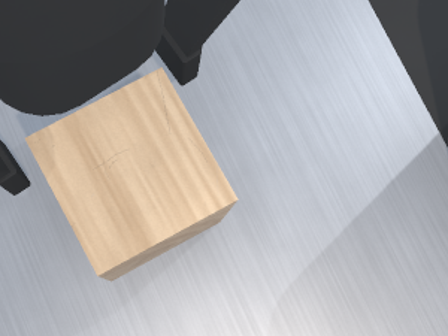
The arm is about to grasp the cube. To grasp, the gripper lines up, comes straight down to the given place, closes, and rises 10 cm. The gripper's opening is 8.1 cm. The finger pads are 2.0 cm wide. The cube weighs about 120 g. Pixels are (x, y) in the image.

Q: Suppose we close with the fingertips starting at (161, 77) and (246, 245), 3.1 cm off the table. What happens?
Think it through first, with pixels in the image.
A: Way in: clear.
The fingers overlap it by 2.7 cm from their tips.
Width at the pads: 5.7 cm
Once gripped, the pads press on it head-on.
Weight: about 120 g
Center of mass: (134, 185), 2.8 cm horizontally from the middle of where it's gripped
The pads can hold that.
Answer: It's held firmly, and lifts cleanly.
